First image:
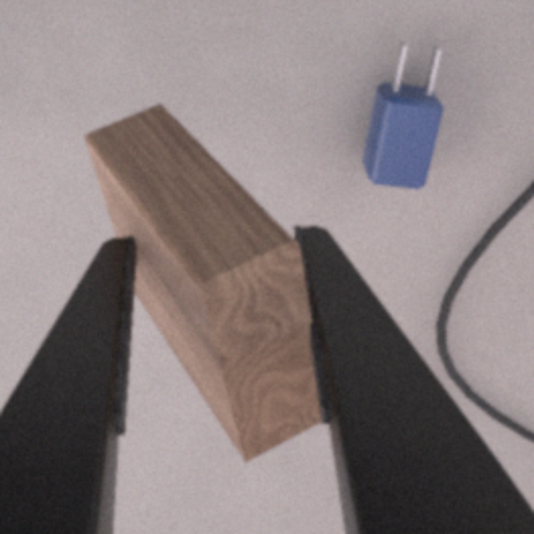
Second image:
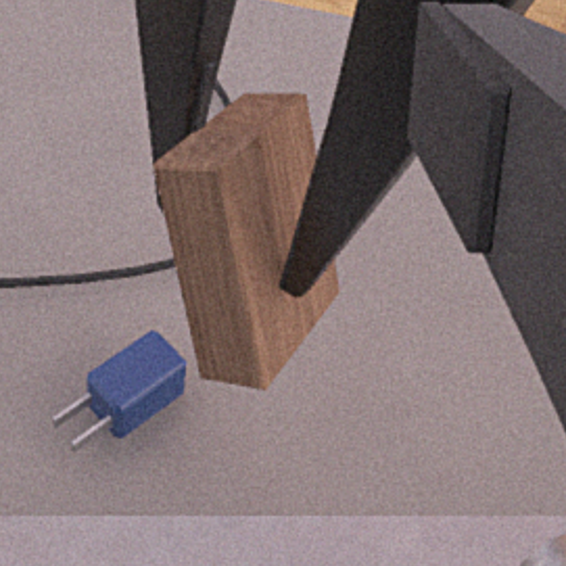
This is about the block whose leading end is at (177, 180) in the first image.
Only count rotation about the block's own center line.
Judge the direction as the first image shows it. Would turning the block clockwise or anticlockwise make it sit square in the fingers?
Clockwise
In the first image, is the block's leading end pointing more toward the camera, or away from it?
Toward
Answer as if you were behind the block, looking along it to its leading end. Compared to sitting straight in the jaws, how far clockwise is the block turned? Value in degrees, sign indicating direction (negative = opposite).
+24.8
